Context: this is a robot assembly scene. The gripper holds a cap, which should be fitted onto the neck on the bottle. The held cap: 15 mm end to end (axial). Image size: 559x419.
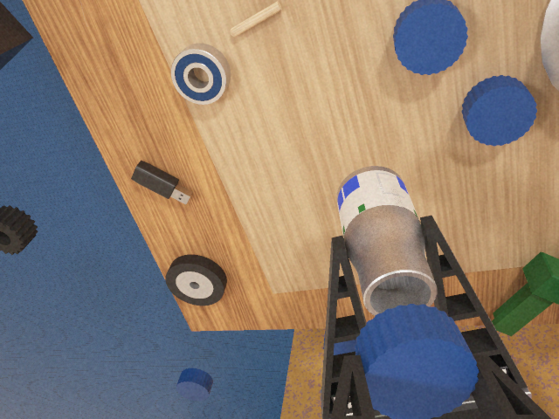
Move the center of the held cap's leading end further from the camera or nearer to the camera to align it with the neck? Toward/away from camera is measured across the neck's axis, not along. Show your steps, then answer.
Leading end at (406, 345), neck at (400, 297)
Gap along the axis ≈ 23.3 mm
Pushed straight on, it lands at (392, 290)
Its miss has a component of 8.2 px nearer to the camera
Scale that way ≈ 1.87 px/mm
Offset = 8.2 / 1.87 = 4.4 mm
=> further

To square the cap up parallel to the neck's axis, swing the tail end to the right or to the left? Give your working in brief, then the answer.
Leading end at (406, 345)
10 mm back along its center line: (415, 369)
If it were straight, that would be at (414, 373)
The difference has a component of 2.2 px to the right
At about 3.42 px/mm, that's 2.2 / 3.42 = 0.6 mm
Its tail end leans asin(0.6 / 10) = 3° that way, so its leading end points to the left
=> left

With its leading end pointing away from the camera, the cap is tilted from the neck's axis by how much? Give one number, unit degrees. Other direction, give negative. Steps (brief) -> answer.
Leading end at (406, 345)
10 mm back along its center line: (415, 369)
If it were straight, that would be at (414, 373)
The difference has a component of 3.1 px nearer to the camera
At about 1.93 px/mm, that's 3.1 / 1.93 = 1.6 mm
Its tail end leans asin(1.6 / 10) = 9° that way, so its leading end points further from the camera
=> 9
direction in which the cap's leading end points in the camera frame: [-0.01, -0.45, 0.89]
